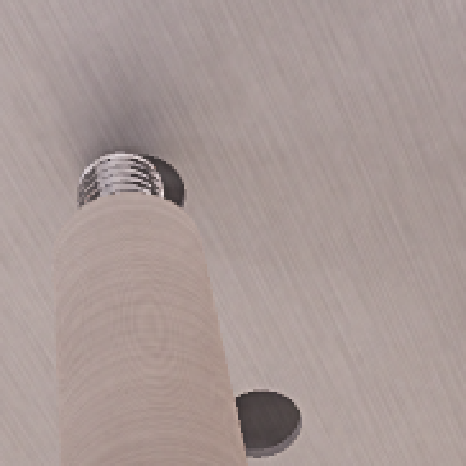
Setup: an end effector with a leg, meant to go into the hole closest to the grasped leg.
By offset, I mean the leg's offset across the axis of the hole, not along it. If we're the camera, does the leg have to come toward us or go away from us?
away from us
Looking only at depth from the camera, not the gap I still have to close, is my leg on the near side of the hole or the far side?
It's on the near side.
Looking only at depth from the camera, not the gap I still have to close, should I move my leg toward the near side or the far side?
Toward the far side.
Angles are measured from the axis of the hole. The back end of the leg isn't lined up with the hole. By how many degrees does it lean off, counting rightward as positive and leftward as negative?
+3°
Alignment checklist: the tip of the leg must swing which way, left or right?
right
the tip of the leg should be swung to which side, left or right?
right
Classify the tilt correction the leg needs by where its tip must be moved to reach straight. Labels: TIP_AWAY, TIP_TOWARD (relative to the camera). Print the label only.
TIP_AWAY
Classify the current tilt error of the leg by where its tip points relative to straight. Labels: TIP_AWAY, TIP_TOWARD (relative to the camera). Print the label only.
TIP_TOWARD
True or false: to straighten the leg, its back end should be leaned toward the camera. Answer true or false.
true
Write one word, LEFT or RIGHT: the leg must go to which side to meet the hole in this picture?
RIGHT
